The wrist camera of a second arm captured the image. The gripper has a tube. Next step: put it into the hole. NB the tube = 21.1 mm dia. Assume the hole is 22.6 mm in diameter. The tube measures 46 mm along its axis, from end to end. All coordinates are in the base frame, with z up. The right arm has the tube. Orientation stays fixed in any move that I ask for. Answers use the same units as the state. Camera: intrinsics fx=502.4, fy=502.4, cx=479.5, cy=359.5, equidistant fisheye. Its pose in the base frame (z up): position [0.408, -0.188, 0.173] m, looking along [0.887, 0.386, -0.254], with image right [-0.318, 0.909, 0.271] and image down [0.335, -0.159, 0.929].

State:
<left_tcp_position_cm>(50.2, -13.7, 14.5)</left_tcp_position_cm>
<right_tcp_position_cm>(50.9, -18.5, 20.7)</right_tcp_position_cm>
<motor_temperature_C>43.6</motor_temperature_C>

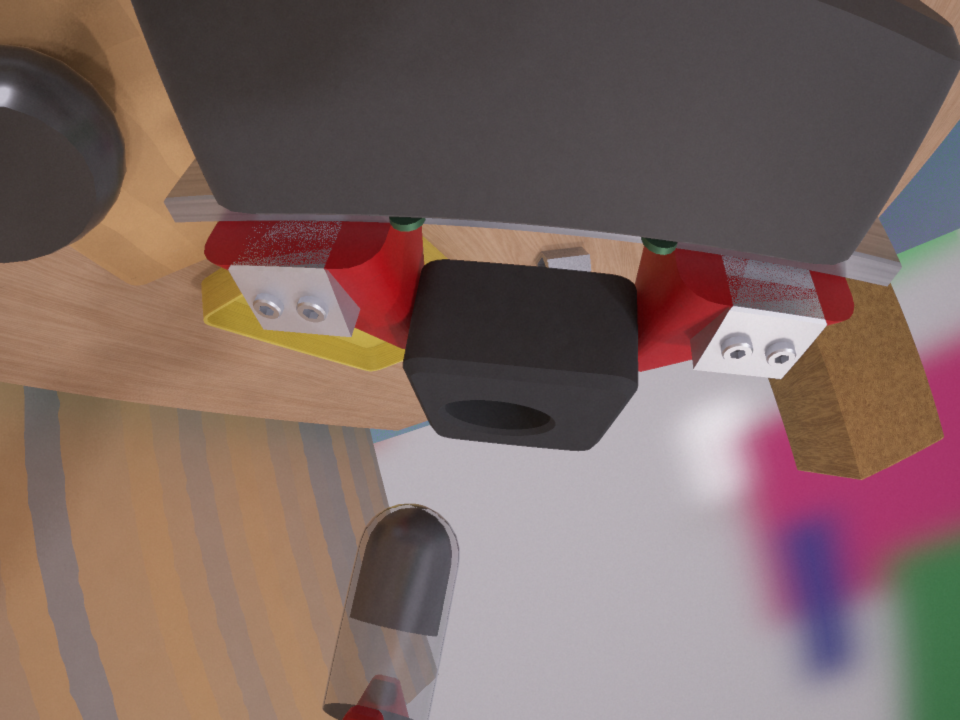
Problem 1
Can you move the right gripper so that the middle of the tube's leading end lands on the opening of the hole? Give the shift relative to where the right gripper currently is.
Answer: (-0.8, 1.9, -1.3)
